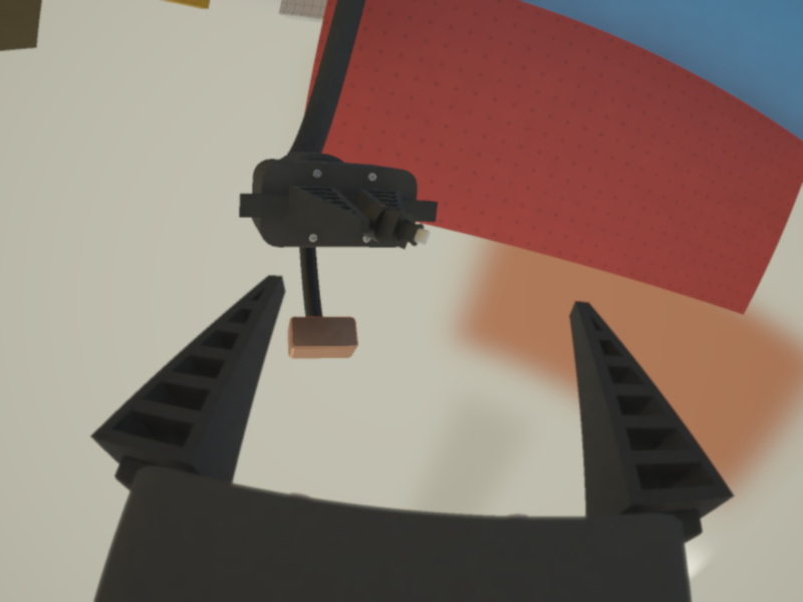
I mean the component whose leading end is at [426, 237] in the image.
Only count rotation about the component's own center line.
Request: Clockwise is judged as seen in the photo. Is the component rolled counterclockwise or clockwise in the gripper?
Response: clockwise
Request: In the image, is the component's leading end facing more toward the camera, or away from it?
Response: toward
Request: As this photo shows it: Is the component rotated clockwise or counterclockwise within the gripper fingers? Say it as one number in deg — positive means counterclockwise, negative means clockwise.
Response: -20
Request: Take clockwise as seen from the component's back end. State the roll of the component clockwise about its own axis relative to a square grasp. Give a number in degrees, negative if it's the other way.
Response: -20
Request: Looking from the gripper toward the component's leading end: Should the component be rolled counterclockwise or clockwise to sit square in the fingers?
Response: clockwise
